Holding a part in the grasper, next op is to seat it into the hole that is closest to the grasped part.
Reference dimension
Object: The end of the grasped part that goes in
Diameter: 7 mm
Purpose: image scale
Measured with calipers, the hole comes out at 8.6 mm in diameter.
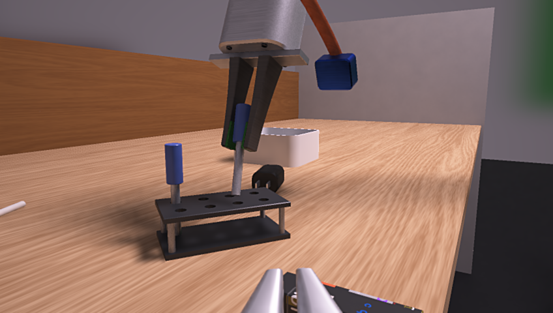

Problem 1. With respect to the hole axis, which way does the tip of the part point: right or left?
Left
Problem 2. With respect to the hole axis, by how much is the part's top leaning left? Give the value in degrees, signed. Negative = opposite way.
-6
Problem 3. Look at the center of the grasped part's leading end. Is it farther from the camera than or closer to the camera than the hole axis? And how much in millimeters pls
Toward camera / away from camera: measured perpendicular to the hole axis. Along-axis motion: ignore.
Can't tell exactly from this view: somewhere between 5.0 mm closer and 7.0 mm farther. I'd look again from closer, or from another side.
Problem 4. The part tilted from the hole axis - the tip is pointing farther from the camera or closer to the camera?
Closer
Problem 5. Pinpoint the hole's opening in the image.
(237, 202)
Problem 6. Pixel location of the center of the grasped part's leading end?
(235, 195)
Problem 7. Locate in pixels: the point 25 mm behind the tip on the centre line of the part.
(238, 164)
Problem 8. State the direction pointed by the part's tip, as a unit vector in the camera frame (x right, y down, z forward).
[-0.07, 0.98, -0.20]
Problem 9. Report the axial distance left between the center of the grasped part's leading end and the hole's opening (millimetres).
6.8
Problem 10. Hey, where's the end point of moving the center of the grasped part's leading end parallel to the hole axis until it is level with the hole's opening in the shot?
(235, 203)
